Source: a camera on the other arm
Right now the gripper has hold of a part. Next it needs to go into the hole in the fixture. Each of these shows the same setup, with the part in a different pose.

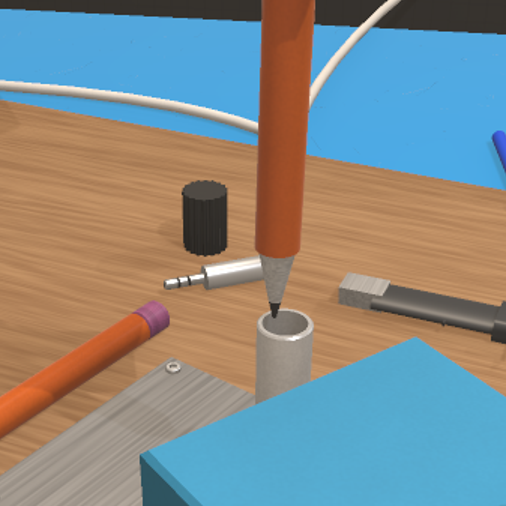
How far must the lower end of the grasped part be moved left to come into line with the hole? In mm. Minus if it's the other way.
-2.5
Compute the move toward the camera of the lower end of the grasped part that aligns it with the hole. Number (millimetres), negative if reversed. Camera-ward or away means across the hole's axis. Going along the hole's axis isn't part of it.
1.0
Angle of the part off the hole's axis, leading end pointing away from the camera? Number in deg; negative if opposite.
-1
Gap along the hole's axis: 0.9 mm

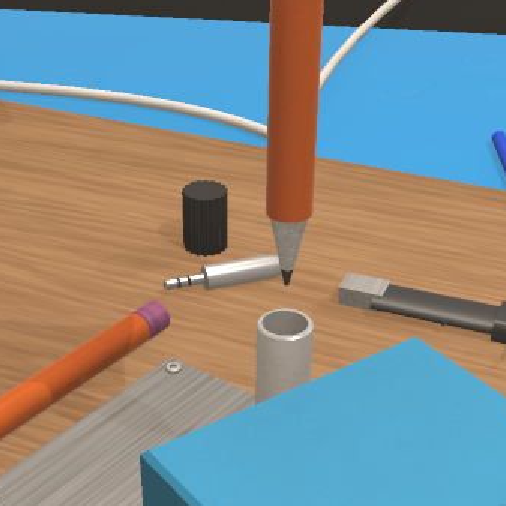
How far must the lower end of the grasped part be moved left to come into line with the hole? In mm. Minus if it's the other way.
0.0
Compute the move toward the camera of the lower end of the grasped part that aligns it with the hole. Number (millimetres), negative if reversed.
0.0
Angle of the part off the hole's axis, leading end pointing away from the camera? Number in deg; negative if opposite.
0
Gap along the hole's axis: 9.9 mm
